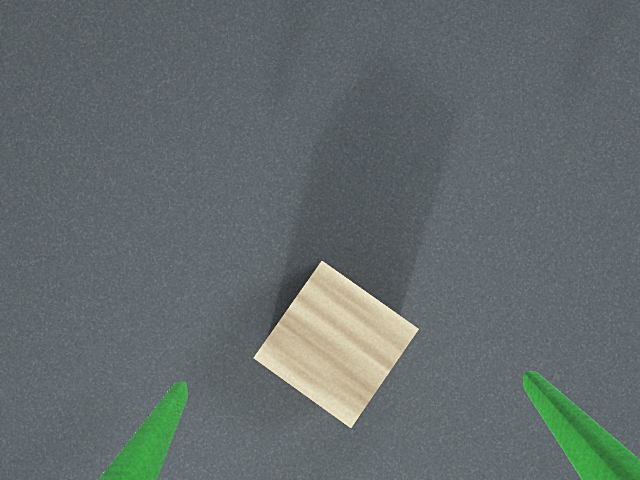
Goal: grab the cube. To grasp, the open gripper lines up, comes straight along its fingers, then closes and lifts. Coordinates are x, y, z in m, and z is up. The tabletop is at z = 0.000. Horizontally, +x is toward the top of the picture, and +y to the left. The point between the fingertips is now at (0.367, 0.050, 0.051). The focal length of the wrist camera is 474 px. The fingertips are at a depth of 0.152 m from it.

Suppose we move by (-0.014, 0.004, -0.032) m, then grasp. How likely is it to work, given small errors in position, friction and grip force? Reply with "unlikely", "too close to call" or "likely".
unlikely

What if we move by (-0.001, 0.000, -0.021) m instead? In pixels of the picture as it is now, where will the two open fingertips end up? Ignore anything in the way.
(203, 378) and (498, 369)
